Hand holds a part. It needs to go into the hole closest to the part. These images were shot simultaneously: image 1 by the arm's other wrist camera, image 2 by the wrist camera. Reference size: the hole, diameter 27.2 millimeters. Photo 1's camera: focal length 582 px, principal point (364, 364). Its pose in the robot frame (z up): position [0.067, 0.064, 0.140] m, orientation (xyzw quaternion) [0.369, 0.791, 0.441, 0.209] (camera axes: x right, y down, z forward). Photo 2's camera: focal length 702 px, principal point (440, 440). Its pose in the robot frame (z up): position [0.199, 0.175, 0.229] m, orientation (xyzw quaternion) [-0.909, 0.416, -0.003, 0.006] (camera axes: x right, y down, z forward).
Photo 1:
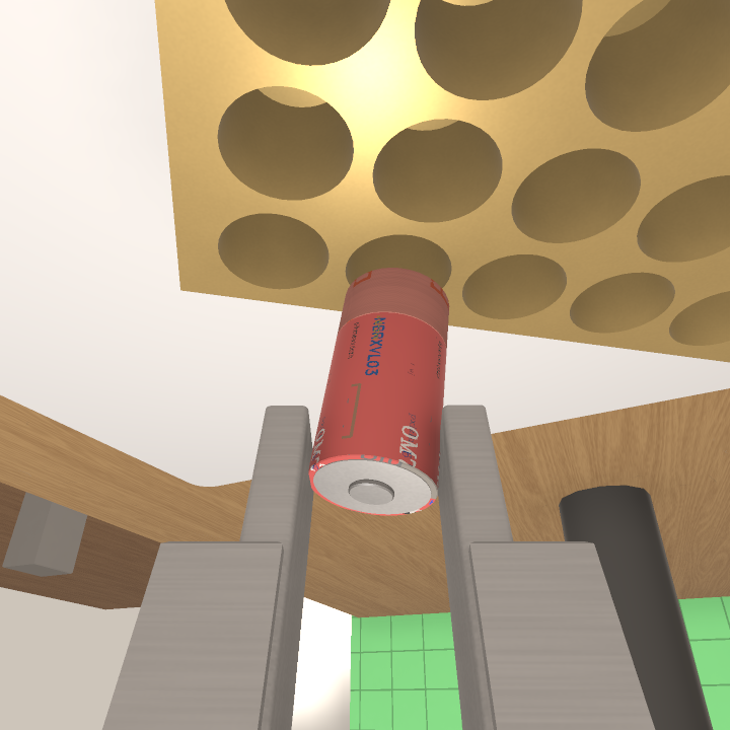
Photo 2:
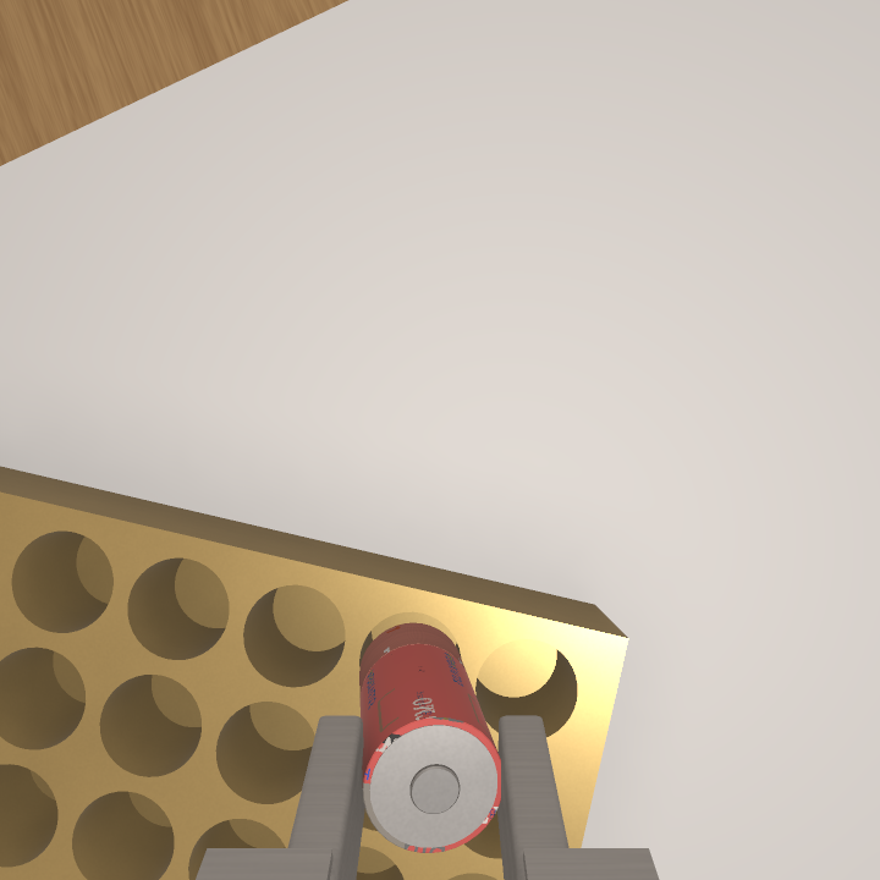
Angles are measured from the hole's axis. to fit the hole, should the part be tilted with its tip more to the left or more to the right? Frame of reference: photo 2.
right
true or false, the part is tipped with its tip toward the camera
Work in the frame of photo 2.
true
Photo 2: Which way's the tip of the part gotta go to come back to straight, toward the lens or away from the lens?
Away
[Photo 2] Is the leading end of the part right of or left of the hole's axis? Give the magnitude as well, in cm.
Right, 0.05 cm
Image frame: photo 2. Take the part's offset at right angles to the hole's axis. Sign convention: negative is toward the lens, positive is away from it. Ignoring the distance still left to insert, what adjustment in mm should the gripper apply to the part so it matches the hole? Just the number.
0.8
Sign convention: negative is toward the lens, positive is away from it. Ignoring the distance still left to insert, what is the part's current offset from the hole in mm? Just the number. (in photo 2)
-0.8
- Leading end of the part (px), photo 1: (396, 305)
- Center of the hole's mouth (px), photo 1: (398, 272)
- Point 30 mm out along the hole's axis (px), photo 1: (401, 372)
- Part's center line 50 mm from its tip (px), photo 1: (371, 489)
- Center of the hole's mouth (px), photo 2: (410, 663)
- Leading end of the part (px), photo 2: (411, 672)
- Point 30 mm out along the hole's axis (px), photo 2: (404, 704)
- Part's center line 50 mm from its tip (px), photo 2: (434, 787)
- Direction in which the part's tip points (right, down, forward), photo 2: [-0.13, -0.09, 0.99]
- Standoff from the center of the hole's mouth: 1.00 cm
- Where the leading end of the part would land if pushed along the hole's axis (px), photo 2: (412, 660)
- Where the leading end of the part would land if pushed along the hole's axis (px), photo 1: (395, 274)
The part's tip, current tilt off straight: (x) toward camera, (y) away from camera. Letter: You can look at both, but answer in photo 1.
y
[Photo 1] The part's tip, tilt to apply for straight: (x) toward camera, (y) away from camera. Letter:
x
